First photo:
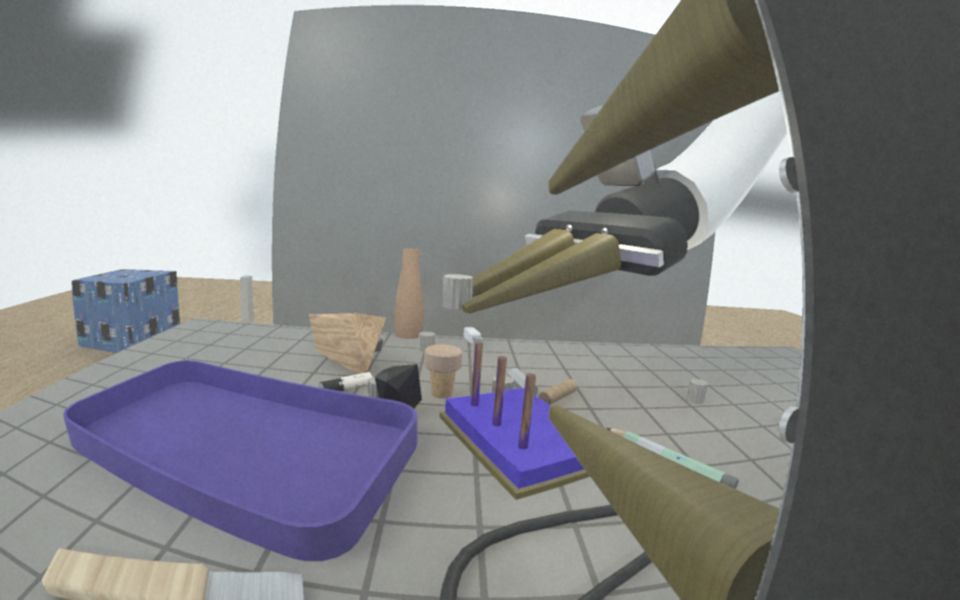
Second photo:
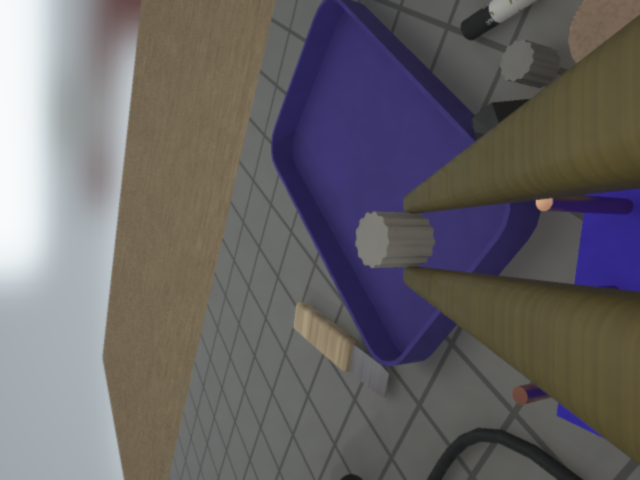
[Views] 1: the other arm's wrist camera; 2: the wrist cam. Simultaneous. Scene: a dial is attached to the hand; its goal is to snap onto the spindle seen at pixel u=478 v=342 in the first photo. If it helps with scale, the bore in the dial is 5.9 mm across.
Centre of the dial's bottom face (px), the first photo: (456, 306)
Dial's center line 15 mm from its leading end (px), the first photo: (458, 280)
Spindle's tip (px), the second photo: (544, 201)
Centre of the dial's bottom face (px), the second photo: (416, 239)
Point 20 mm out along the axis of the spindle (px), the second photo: (498, 198)
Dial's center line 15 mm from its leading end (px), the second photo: (377, 239)
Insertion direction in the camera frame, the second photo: [0.86, 0.00, 0.51]
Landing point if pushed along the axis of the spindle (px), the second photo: (478, 239)
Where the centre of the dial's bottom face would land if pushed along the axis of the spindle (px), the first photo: (454, 352)

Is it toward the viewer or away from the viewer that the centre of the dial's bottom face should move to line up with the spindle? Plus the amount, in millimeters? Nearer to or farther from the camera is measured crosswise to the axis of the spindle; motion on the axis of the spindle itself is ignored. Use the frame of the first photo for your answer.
Away, 23.7 mm

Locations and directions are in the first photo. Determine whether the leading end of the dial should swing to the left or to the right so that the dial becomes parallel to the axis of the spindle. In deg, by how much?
0 degrees
